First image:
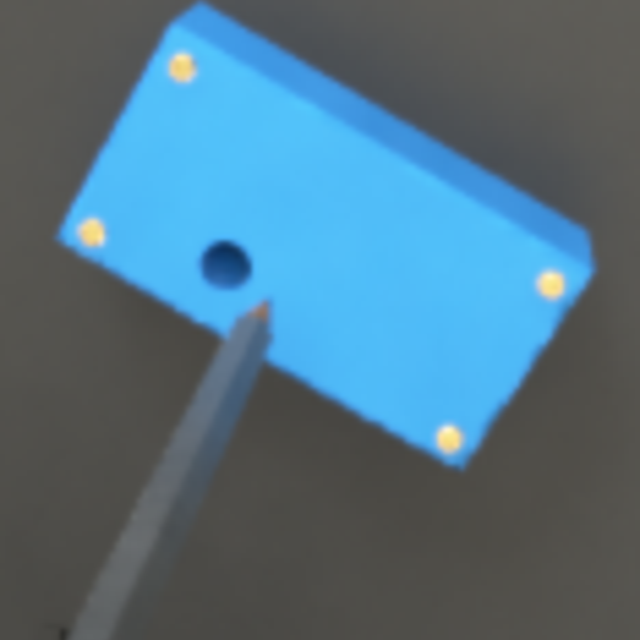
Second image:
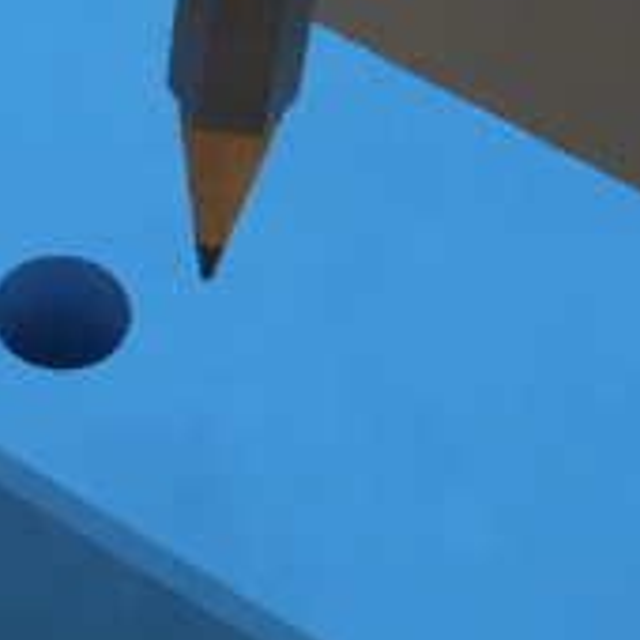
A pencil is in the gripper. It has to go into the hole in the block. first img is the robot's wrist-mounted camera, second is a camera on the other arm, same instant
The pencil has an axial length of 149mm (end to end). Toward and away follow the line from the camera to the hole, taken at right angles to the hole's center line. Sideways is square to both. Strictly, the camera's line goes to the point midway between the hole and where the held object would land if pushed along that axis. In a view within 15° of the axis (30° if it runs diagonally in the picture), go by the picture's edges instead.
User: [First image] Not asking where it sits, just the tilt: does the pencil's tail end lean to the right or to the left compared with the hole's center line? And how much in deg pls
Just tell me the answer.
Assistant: Left, 1°
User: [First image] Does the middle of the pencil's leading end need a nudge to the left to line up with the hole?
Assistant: Yes
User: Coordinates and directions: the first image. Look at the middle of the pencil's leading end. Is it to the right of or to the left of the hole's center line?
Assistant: Right
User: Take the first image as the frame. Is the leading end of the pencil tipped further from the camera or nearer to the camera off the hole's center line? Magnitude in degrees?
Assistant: Further, 1°
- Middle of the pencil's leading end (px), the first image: x=267, y=300
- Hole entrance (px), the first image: x=225, y=266
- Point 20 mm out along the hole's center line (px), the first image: x=204, y=303
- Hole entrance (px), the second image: x=61, y=311
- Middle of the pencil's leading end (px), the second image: x=206, y=275
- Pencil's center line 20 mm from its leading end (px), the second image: x=235, y=68
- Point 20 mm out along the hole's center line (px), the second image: x=76, y=123
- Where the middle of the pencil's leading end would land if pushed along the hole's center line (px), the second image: x=193, y=359
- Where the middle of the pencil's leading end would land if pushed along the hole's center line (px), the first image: x=275, y=283
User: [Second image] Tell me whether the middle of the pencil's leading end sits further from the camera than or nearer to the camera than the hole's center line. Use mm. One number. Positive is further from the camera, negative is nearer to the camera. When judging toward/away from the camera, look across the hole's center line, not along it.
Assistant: -3
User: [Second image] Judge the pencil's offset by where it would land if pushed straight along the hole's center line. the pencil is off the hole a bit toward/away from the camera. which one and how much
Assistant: toward, 3 mm
